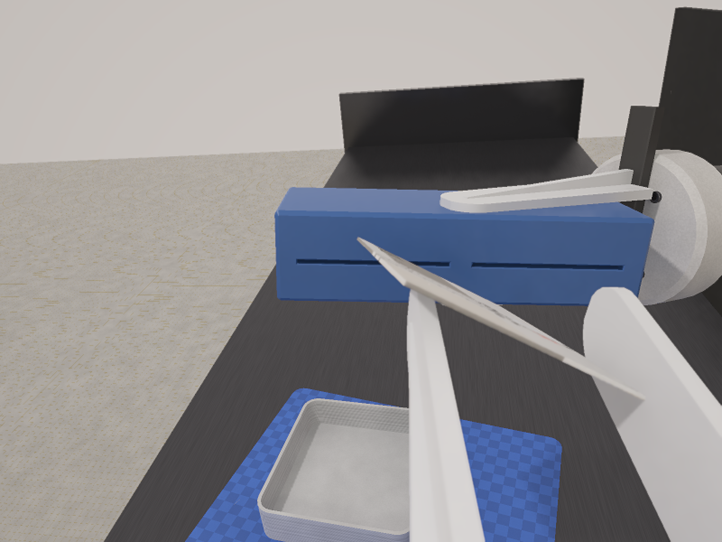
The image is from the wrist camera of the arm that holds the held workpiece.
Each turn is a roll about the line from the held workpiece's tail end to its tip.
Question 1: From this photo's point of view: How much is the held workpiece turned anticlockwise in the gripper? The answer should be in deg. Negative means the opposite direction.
-25.0
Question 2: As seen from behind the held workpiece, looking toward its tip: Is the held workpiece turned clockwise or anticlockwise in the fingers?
clockwise
